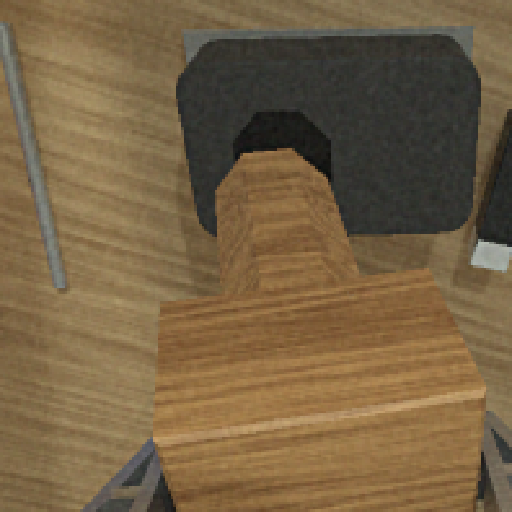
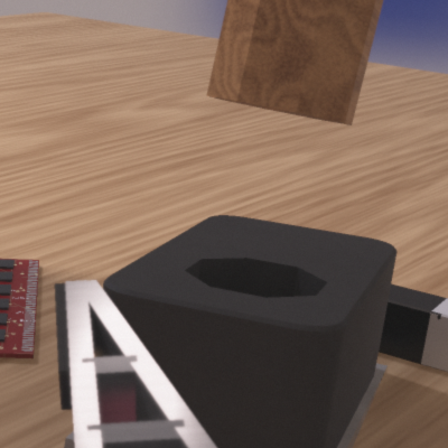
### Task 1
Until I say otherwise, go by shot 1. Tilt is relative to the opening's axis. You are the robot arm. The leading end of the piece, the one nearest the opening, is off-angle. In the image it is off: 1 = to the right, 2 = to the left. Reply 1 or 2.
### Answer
2
